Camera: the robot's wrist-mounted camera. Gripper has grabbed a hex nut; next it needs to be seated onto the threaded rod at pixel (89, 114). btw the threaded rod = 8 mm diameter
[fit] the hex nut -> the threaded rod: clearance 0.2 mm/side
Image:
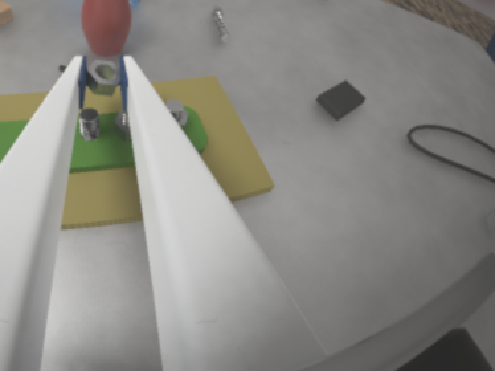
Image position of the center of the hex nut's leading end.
[101, 83]
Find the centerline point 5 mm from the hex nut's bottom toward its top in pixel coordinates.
[104, 75]
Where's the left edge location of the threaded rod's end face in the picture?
[79, 114]
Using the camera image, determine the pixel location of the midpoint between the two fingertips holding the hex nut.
[103, 67]
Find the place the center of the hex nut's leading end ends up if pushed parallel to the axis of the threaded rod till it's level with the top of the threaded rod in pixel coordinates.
[101, 99]
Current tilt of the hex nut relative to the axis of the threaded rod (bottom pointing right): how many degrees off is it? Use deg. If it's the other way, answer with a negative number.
-16.1
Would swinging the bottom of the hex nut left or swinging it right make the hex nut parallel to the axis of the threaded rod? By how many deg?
right, 16.1 degrees
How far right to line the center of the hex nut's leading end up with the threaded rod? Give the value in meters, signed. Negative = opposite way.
-0.005
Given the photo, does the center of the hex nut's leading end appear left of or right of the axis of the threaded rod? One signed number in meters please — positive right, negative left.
+0.005
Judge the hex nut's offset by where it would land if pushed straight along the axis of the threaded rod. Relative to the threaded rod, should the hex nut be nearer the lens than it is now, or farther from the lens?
Nearer
